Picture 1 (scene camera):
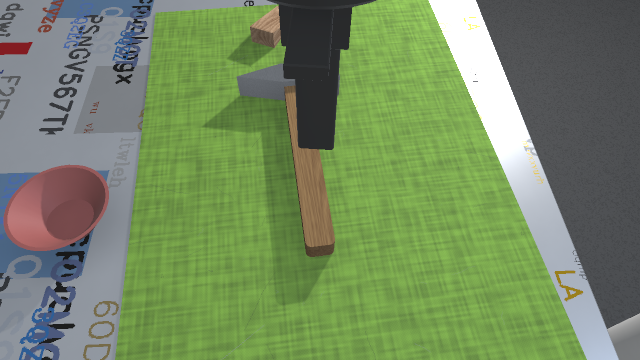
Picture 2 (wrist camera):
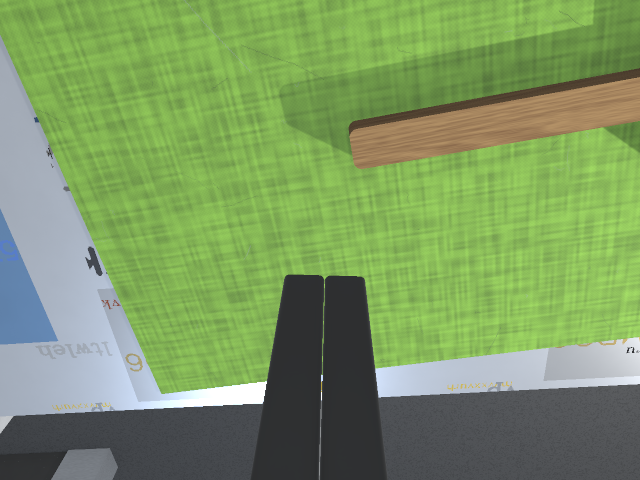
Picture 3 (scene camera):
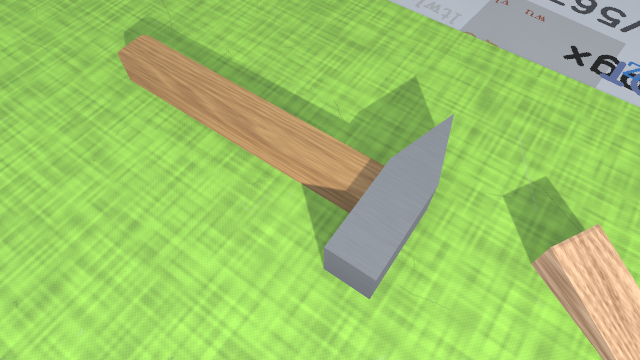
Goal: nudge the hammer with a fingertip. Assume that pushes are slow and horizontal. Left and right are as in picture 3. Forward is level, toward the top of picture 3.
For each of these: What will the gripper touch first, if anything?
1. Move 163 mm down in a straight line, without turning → Nothing
